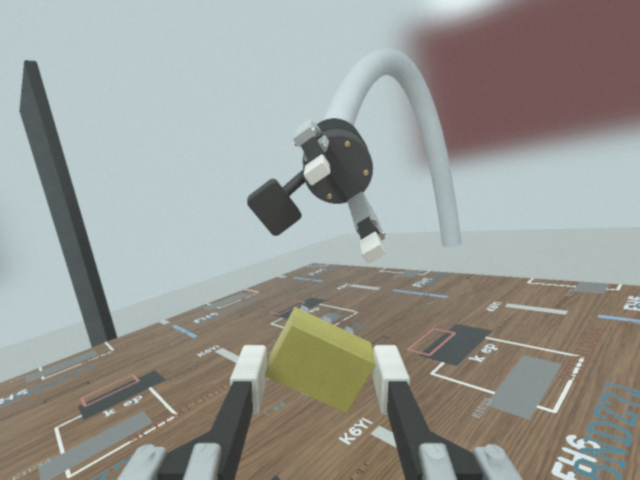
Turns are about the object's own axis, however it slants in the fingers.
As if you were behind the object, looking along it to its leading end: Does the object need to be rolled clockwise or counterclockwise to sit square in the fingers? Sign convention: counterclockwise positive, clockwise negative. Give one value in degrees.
27
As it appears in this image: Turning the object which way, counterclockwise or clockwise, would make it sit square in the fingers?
Counterclockwise
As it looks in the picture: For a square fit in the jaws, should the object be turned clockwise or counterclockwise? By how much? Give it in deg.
Counterclockwise, 27 degrees
